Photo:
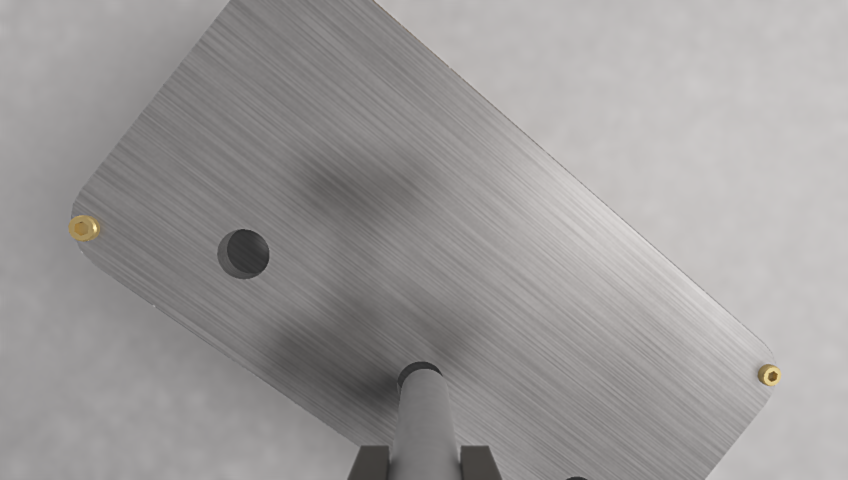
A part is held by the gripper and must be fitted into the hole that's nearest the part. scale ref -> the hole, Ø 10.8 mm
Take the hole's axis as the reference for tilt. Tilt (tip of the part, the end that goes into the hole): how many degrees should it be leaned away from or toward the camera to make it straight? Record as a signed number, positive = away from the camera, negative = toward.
-7°

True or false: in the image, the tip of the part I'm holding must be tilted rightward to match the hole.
False

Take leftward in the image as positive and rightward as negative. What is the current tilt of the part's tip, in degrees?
-5°

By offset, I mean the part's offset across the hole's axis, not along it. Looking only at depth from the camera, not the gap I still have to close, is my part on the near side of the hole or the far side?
It's on the far side.

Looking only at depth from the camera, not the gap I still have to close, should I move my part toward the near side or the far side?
Toward the near side.

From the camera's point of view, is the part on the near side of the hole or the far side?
The far side.
